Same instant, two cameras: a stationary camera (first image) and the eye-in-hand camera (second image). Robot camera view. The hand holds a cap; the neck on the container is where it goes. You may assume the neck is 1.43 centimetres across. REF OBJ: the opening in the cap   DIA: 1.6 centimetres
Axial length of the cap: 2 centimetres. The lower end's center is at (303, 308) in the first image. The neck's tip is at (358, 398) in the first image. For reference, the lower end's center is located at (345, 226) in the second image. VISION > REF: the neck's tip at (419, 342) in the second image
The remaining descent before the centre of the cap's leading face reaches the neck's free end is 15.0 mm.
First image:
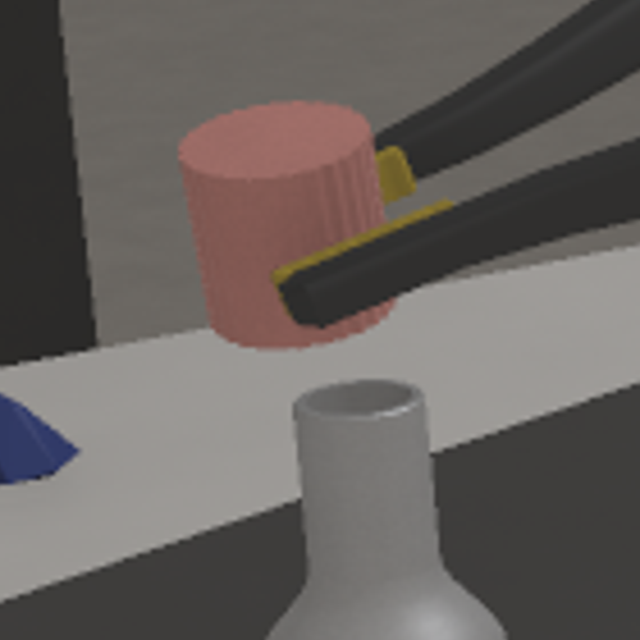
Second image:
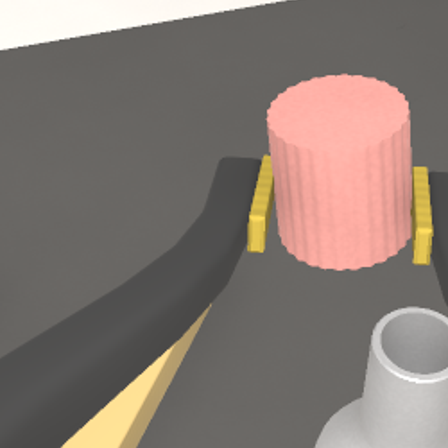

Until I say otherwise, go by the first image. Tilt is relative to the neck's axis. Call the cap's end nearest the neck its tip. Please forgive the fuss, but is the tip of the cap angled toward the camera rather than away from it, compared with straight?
No
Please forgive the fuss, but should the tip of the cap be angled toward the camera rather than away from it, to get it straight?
Yes
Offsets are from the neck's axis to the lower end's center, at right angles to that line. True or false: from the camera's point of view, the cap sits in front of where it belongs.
True
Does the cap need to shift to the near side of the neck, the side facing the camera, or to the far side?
far
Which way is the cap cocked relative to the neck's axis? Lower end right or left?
Right
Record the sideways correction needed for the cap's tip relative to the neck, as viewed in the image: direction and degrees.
Left, 4°
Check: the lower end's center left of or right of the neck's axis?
Left
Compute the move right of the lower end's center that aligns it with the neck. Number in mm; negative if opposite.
4.8
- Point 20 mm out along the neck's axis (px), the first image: (342, 226)
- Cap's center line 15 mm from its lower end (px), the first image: (281, 182)
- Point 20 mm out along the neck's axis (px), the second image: (437, 247)
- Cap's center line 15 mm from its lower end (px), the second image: (340, 141)
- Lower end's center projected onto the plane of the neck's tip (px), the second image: (337, 296)
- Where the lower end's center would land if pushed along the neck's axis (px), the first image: (316, 440)
